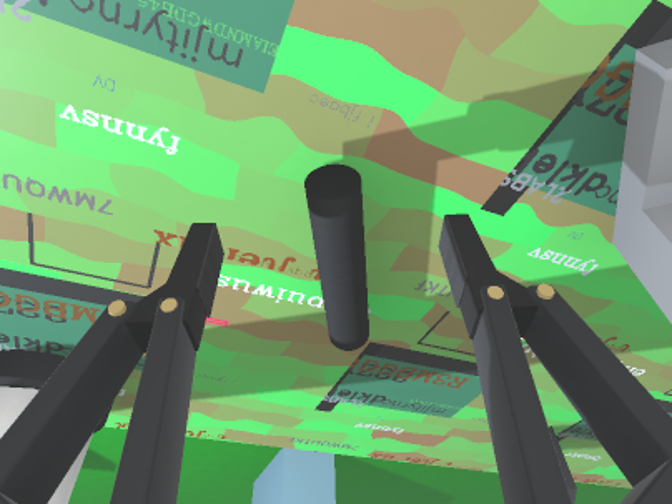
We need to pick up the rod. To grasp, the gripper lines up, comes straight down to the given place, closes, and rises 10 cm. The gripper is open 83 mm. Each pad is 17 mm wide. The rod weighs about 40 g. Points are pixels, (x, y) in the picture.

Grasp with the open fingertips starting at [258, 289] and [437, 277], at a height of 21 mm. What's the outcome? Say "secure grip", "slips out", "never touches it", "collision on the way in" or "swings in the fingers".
slips out
